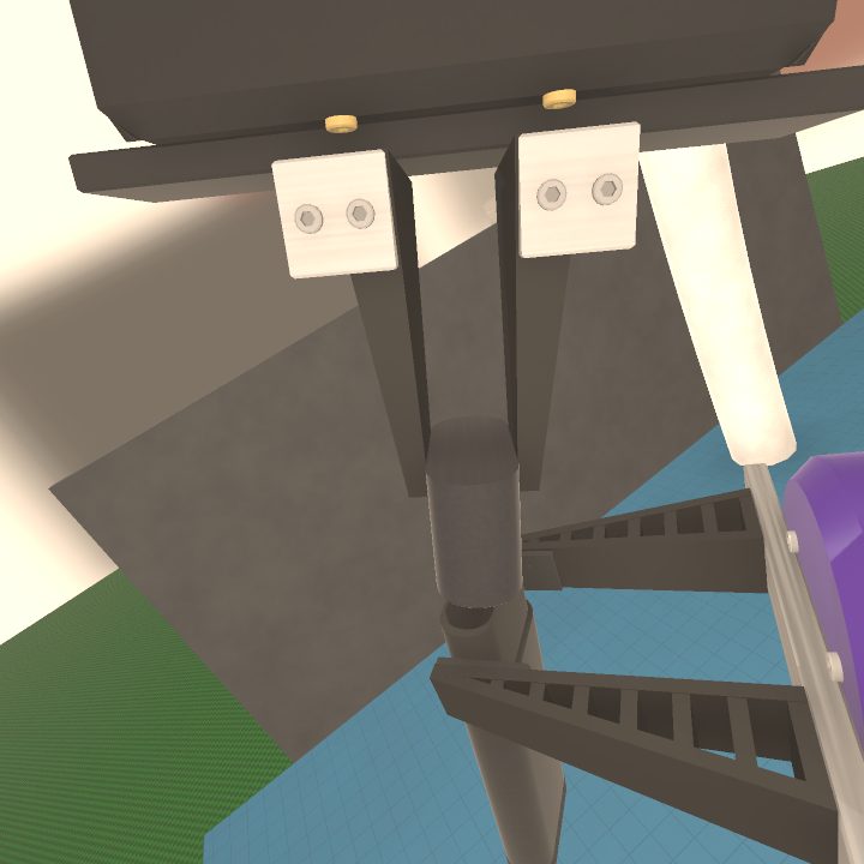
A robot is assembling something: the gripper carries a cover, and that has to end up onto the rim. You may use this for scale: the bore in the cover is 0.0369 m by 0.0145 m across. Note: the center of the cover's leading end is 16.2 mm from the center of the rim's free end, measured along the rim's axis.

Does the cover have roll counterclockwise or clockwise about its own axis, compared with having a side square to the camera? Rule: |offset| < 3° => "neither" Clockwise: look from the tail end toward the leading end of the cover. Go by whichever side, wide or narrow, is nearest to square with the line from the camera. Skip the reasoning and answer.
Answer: neither

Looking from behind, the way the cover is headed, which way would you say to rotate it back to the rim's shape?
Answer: Clockwise.

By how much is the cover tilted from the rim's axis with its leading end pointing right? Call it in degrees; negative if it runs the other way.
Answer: -8

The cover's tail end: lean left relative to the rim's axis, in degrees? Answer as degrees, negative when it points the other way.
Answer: -8

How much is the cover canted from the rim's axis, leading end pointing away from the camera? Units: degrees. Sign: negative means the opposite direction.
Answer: -7

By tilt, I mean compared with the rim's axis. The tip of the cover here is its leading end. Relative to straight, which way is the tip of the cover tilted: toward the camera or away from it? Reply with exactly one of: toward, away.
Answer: toward

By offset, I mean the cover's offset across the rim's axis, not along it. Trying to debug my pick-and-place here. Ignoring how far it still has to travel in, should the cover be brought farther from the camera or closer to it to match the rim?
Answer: Farther

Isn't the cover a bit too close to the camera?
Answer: Yes

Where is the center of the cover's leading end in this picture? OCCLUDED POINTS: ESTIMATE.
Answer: (477, 552)

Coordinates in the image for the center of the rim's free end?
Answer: (480, 580)

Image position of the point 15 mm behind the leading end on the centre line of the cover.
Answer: (473, 496)

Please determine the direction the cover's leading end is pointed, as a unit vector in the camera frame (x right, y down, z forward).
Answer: [0.09, 0.94, 0.34]

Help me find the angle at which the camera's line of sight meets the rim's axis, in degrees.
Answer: 47

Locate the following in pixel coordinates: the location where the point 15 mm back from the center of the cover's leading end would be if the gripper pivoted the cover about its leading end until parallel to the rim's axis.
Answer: (465, 502)

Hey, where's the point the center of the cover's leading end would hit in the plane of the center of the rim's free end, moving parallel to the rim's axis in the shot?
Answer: (488, 601)

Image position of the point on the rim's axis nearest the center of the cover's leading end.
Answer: (468, 533)

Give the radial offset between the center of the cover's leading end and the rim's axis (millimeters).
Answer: 7.8
